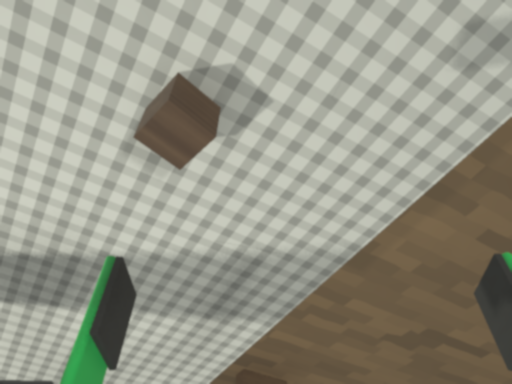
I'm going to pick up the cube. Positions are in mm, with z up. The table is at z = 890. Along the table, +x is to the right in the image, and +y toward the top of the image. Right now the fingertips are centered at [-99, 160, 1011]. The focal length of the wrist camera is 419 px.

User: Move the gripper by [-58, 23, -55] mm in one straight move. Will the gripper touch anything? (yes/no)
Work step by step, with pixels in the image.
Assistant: Path of the gripper's tip: [304, 274] to [139, 110]
Height above the table: 121 mm to 66 mm
Nothing is in the way.
Answer: no

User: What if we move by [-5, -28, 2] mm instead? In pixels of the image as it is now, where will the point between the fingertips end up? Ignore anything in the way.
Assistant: [284, 329]

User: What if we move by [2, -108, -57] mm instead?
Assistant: [286, 313]

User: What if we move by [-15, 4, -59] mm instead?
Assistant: [255, 149]
